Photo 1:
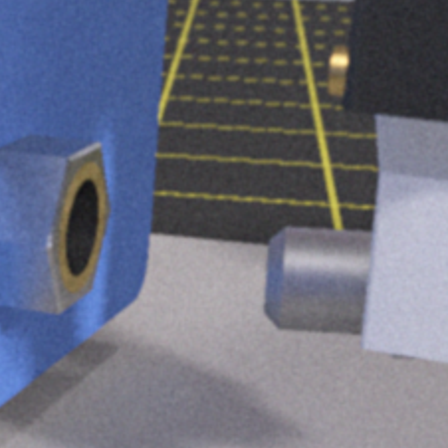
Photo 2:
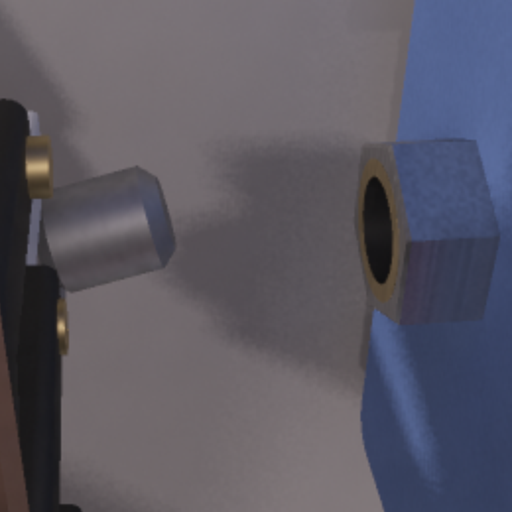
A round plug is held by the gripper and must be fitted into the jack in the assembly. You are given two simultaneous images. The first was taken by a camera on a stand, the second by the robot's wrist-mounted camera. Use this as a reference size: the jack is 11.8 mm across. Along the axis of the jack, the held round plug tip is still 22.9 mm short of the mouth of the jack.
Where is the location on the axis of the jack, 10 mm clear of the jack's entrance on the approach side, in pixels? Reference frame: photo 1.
(163, 238)

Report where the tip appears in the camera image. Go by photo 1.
(266, 277)

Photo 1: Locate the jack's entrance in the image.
(82, 227)

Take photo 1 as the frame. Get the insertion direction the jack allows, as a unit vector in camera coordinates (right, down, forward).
[-0.90, -0.15, 0.42]

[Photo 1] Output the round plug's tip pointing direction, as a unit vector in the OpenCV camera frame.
[-0.98, -0.07, 0.21]

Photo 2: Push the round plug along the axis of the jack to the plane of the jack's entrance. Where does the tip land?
(374, 200)

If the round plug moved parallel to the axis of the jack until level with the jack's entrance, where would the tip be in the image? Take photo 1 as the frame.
(74, 250)

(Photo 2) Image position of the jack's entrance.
(377, 230)

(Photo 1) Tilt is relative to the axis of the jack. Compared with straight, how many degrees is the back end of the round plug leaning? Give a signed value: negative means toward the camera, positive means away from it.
+13°

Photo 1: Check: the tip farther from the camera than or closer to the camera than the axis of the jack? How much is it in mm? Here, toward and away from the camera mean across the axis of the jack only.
1.7 mm closer

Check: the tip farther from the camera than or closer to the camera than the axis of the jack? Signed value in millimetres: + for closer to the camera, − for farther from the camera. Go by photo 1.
1.7

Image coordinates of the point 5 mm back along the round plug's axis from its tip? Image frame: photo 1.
(311, 280)

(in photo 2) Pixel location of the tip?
(166, 212)

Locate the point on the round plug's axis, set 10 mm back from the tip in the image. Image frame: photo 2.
(78, 236)

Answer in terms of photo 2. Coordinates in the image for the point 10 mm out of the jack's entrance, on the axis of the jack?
(286, 235)
